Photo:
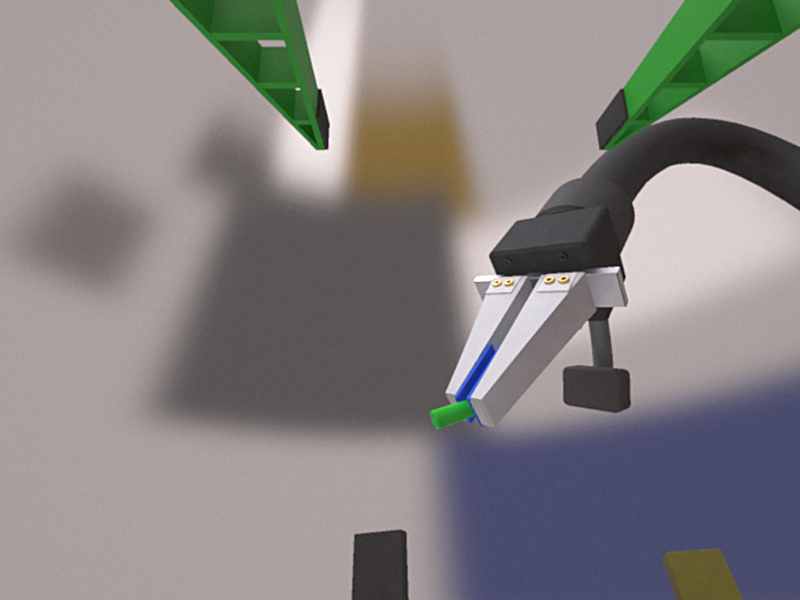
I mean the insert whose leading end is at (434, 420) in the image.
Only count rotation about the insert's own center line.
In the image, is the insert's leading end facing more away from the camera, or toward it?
toward

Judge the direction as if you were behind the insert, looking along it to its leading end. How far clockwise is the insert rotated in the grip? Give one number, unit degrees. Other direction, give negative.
+29
